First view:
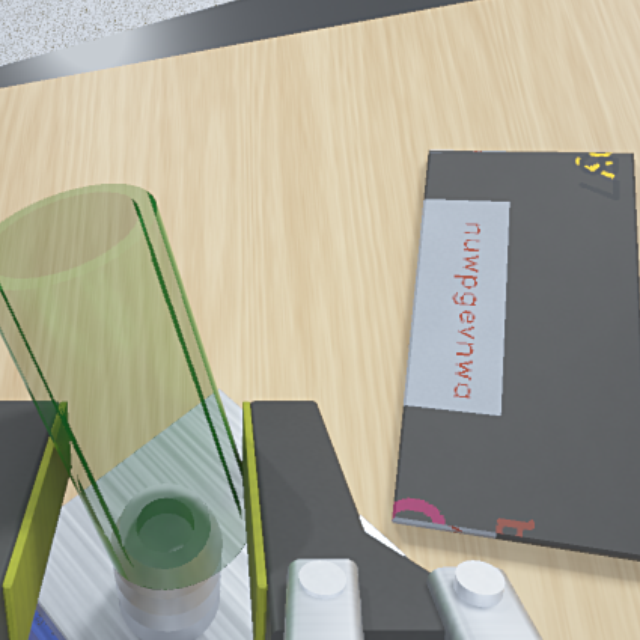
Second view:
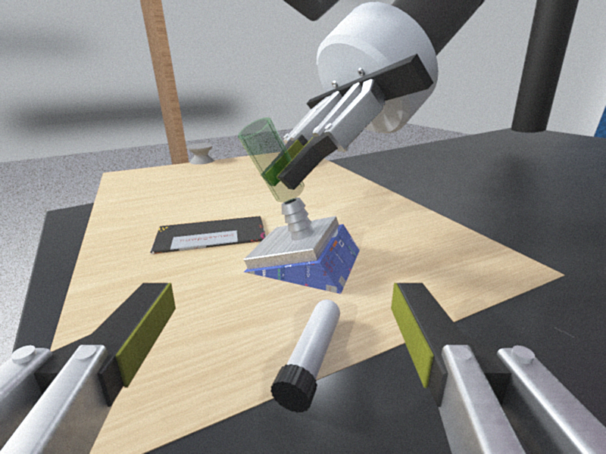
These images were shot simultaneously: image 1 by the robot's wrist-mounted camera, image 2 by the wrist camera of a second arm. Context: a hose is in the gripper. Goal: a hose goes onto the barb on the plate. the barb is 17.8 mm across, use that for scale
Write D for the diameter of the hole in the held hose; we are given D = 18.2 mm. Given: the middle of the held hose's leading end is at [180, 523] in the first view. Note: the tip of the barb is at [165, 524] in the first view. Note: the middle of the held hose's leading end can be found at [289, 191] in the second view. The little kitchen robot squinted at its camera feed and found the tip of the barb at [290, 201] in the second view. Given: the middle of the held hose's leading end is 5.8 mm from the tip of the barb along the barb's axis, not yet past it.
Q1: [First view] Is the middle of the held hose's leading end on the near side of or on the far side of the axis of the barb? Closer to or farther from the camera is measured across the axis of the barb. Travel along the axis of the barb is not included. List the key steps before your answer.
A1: The first view: leading end at [180, 523], barb at [165, 524]
The second view: leading end at [289, 191], barb at [290, 201]
Let g be the gap along the axis, d the offset away from the first view's camera, and s the offset to the right in the first view
s ≈ 2.3 mm
In the first view it looks 0.0 mm out along the axis: 0.45 g + 0.89 d - 0.02 s = 0.0
In the second view it looks 6.4 mm out along the axis: 0.97 g - 0.09 d + 0.21 s = 6.4
Solving: g = 5.8 mm, d = -2.9 mm
So: near side
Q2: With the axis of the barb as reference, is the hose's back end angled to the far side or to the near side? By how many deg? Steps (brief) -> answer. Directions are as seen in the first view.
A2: Leading end at [180, 523]
50 mm back along its center line: [63, 232]
If it were straight, that would be at [173, 289]
The difference has a component of 82.0 px to the far side
At about 6.6 px/mm, that's 82.0 / 6.6 = 12.4 mm
Its back end leans asin(12.4 / 50) = 14° that way, so its leading end points to the near side
So: far side, 14°
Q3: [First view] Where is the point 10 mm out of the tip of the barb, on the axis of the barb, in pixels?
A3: [163, 491]
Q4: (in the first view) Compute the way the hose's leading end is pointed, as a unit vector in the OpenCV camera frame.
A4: [0.25, 0.82, 0.51]
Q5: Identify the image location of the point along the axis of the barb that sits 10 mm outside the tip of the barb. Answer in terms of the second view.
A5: [285, 187]
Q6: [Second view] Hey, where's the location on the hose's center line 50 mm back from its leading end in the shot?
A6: [254, 127]
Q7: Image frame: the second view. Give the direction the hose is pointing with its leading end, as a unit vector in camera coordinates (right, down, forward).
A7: [0.40, 0.70, 0.60]
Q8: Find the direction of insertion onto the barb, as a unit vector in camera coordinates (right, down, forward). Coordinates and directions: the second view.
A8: [0.33, 0.89, 0.31]
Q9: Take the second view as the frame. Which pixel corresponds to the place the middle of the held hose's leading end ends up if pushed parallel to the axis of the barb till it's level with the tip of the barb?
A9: [292, 199]
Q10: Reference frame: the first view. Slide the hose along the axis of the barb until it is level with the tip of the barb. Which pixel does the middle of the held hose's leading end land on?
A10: [181, 541]
